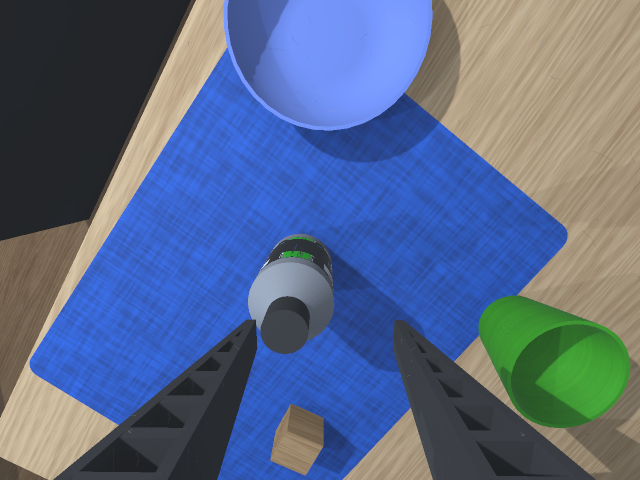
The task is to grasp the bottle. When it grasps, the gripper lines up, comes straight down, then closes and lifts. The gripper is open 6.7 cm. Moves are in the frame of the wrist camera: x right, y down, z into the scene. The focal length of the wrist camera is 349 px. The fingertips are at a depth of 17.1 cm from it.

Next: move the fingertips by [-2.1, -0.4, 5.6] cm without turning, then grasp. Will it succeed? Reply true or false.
true

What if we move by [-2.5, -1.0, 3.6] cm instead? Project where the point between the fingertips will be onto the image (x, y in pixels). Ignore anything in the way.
[281, 300]

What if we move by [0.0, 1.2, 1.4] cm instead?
[324, 350]

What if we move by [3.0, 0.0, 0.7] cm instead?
[384, 330]

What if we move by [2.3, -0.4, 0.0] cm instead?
[371, 325]

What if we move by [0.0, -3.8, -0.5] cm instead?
[325, 257]

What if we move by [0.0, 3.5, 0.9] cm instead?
[324, 397]

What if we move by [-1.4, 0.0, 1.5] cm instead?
[298, 327]
